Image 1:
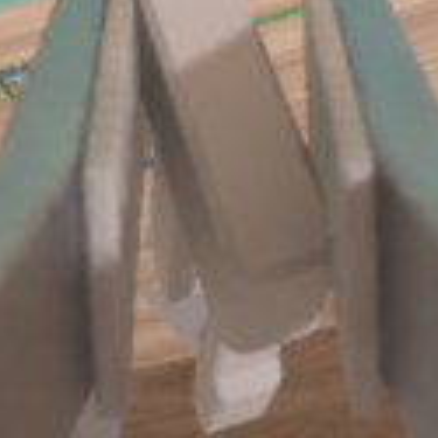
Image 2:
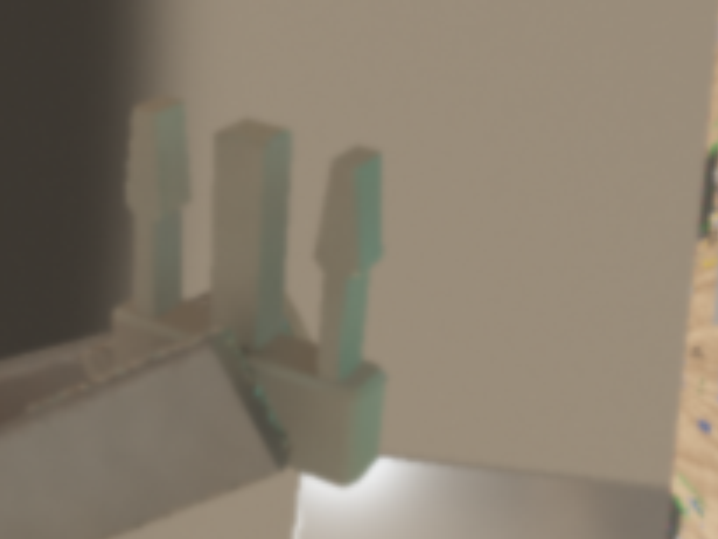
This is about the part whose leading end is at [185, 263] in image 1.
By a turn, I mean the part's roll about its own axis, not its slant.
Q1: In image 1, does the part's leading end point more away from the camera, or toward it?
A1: Away
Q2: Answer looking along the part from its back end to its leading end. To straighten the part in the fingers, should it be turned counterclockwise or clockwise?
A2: Clockwise
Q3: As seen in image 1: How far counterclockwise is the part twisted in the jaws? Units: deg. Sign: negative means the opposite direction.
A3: 17
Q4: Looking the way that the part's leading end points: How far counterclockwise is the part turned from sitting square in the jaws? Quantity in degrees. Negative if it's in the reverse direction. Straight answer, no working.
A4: 17
